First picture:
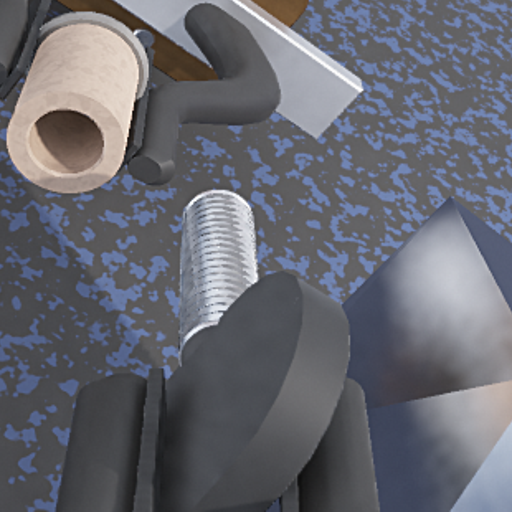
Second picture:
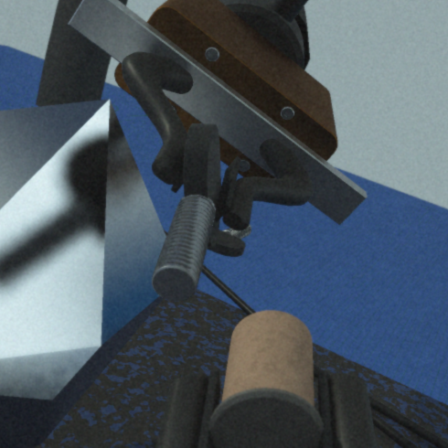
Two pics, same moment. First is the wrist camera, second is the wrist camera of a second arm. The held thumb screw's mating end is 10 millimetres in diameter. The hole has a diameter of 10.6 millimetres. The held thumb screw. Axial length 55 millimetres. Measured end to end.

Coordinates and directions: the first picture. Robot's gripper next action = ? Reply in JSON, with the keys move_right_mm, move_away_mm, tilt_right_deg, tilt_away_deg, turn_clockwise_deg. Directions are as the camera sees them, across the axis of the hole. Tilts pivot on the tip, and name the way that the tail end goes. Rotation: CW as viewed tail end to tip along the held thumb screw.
{"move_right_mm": -22.4, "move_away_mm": -2.9, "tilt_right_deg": -1, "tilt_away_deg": 5, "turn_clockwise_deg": 0}
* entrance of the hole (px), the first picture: [66, 143]
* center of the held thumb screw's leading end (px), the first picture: [217, 219]
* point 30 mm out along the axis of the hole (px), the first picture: [29, 273]
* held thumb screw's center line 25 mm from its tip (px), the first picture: [220, 326]
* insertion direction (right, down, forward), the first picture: [-0.01, -0.47, 0.88]
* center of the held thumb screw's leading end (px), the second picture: [173, 284]
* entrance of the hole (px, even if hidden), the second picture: [271, 343]
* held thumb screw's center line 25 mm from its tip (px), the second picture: [193, 221]
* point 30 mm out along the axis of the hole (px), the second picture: [276, 265]
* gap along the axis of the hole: 9.2 mm
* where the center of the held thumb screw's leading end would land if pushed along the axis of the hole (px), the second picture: [165, 310]
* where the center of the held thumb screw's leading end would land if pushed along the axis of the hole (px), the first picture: [219, 183]
